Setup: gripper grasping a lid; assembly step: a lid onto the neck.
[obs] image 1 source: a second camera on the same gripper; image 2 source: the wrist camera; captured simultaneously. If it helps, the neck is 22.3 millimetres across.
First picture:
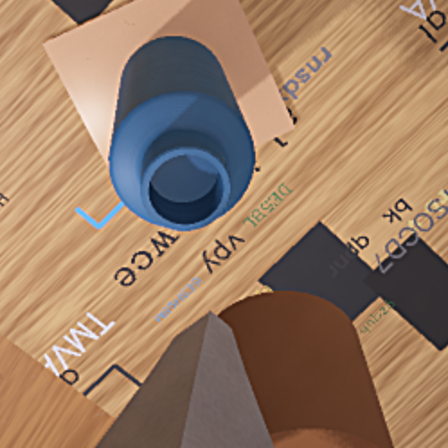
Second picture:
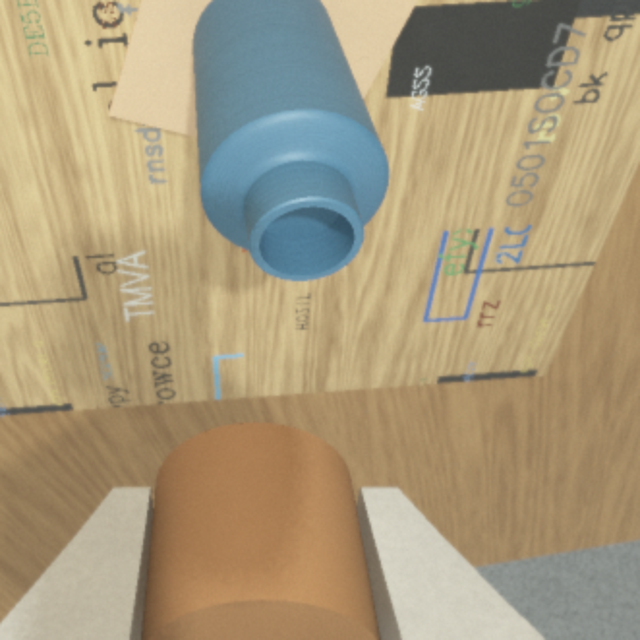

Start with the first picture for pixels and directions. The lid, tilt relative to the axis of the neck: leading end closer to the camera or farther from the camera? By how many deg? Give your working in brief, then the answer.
If it were straight, the lid would be seen about 43° from end-on
It's seen about 50° from end-on
Its tail end leans 50 - 43 = 7° farther from the camera, so its leading end points closer to the camera
=> Closer, 7°
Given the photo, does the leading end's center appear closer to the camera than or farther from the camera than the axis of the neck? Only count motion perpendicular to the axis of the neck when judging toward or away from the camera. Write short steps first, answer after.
The first picture: leading end at (278, 353), neck at (186, 190)
The second picture: leading end at (253, 487), neck at (306, 242)
Let g be the gap along the axis, d the offset away from the first picture's camera, and s the offset to the right in the first picture
s ≈ 11.3 mm
In the first picture it looks 28.7 mm out along the axis: 0.47 g + 0.88 d - 0.07 s = 28.7
In the second picture it looks 32.4 mm out along the axis: 0.71 g - 0.5 d + 0.49 s = 32.4
Solving: g = 44.6 mm, d = 9.7 mm
=> Farther
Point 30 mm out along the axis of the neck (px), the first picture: (196, 266)
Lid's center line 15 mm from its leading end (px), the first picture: (293, 442)
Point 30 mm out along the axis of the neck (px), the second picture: (336, 377)
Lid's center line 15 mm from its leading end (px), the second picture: (257, 596)
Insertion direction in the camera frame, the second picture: [-0.06, -0.63, 0.78]
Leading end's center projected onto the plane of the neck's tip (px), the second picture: (231, 261)
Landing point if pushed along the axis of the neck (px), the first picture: (239, 216)
